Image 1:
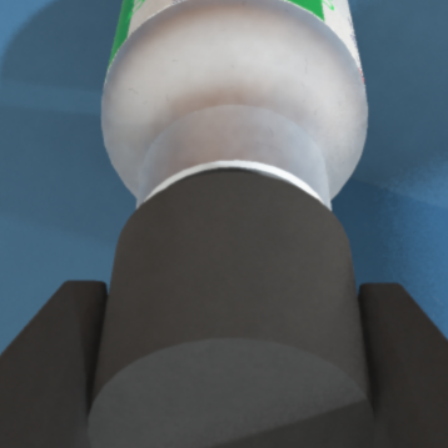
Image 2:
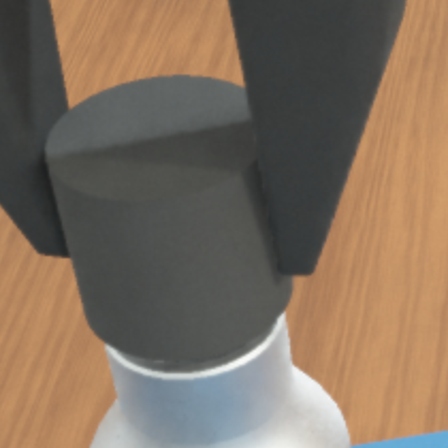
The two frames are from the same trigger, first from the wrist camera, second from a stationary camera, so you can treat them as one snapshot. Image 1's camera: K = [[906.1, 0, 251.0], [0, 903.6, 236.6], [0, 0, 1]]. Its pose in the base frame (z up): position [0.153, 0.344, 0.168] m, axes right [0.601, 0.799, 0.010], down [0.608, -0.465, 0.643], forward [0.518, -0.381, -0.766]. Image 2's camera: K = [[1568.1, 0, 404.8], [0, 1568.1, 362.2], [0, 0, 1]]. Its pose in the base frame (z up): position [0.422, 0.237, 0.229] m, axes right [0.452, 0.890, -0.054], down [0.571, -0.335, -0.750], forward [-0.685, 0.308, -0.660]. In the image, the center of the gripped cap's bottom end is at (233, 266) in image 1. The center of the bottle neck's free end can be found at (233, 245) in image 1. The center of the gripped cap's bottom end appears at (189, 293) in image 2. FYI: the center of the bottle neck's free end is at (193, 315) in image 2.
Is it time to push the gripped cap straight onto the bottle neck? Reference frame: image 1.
Yes. It's lined up and straight, so slide it straight on.

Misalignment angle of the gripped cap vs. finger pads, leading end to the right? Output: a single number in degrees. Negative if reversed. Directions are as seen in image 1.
0.0

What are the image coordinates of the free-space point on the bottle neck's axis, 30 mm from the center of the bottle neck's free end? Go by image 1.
(232, 401)

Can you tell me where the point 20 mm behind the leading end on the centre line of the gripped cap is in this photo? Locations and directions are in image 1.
(232, 369)

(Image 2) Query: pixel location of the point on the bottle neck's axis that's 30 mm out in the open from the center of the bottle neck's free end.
(165, 165)

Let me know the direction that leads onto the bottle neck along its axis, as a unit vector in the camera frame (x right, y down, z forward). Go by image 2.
[0.05, 0.75, 0.66]

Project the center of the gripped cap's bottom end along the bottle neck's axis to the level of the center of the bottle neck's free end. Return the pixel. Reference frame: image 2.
(193, 315)

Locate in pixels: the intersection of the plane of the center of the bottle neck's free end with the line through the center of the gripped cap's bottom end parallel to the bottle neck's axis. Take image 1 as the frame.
(233, 245)

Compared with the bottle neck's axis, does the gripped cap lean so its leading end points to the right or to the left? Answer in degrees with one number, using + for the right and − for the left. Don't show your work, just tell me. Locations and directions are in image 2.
0.0

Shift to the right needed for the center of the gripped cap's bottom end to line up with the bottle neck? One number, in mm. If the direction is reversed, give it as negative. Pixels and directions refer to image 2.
0.0
